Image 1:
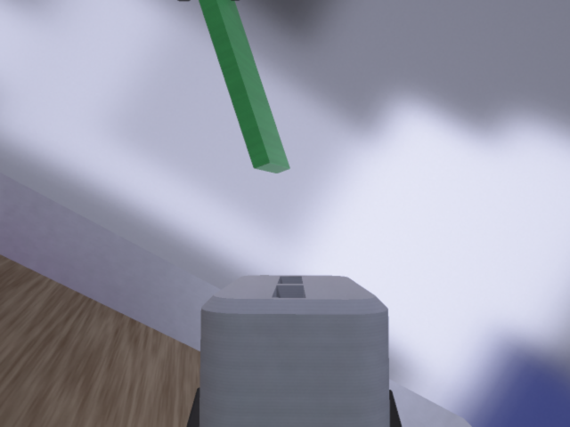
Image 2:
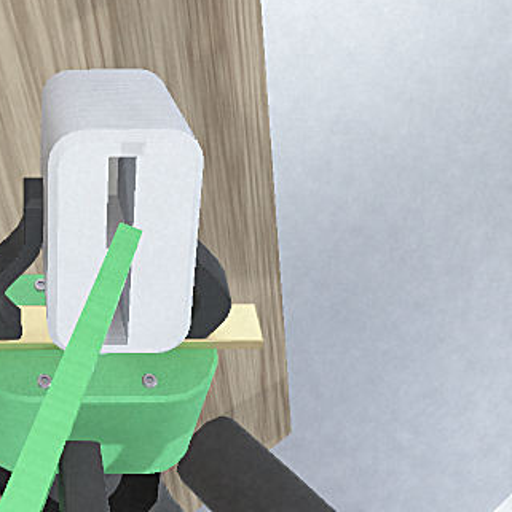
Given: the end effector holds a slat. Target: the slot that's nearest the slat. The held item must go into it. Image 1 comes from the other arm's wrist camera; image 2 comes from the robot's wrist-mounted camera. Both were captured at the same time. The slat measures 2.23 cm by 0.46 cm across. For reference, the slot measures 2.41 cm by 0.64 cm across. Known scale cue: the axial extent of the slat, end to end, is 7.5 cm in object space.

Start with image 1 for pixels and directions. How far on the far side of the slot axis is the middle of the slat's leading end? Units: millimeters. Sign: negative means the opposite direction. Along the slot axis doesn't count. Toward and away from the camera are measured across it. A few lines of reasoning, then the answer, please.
Image 1: tip at (273, 168), slot at (290, 279)
Image 2: tip at (116, 272), slot at (120, 203)
Let g be the gap along the axis, d the offset away from image 1's camera, and s the offset to the right in image 1
s ≈ -4.8 mm
In image 1 it looks 30.5 mm out along the axis: 1.0 g + 0.08 d = 30.5
In image 2 it looks 12.7 mm out along the axis: 0.46 g - 0.86 d + 0.22 s = 12.7
Solving: g = 30.5 mm, d = 0.3 mm
Answer: 0.3
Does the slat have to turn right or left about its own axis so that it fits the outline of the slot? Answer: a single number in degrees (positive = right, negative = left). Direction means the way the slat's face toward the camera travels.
14
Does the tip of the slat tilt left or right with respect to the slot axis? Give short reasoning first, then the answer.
Tip at (273, 168)
30 mm back along its center line: (240, 68)
If it were straight, that would be at (274, 63)
The difference has a component of 33.5 px left
At about 3.54 px/mm, that's 33.5 / 3.54 = 9.5 mm
Its rear end leans asin(9.5 / 30) = 18° that way, so its tip points right
Answer: right
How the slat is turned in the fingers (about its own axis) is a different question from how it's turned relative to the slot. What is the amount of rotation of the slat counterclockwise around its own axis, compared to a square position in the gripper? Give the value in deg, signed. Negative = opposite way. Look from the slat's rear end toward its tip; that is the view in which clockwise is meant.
-14
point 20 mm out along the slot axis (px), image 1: (290, 206)
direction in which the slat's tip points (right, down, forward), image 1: [0.31, 0.95, -0.05]
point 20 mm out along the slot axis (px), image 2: (132, 246)
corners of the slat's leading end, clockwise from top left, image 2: (120, 221), (143, 230), (112, 319), (90, 311)
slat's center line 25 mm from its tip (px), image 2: (86, 347)
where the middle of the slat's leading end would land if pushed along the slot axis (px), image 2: (100, 203)
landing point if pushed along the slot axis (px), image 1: (273, 279)
